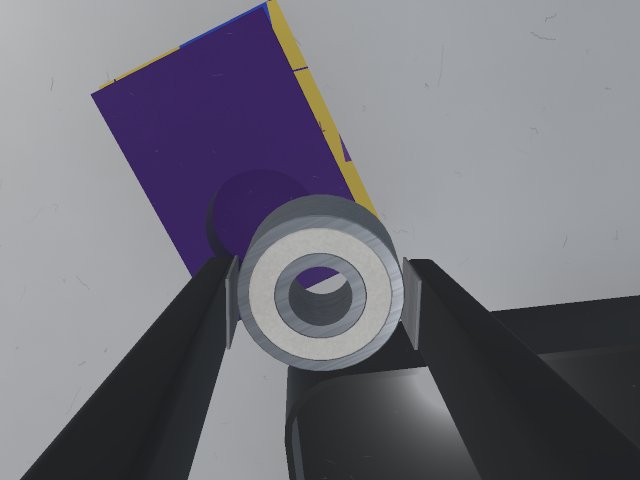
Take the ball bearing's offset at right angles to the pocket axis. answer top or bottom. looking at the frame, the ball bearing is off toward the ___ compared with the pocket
top
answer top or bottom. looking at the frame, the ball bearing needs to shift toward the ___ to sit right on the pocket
bottom
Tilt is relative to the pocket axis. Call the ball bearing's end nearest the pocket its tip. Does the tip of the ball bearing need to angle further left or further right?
Further left
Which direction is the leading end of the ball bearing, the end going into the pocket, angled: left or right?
right
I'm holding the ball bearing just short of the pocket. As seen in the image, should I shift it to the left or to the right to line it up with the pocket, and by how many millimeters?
To the left, 17 mm
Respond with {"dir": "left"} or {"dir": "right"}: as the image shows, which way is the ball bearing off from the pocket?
{"dir": "right"}
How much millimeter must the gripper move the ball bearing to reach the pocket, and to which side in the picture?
17 mm to the left
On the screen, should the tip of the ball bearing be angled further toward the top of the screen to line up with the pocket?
No
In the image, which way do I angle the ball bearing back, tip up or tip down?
Tip down
